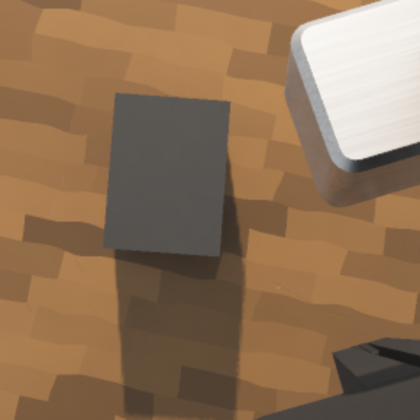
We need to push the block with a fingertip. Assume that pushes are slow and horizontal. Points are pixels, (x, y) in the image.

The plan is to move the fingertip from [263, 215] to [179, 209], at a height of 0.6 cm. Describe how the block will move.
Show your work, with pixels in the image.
In the image, it goes mostly left.
The center of mass is at [168, 178].
The push's line passes below the center of mass.
Pushing left, below the center of mass, turns it clockwise.
Answer: It slides, and turns clockwise by about 20° (seen from above).
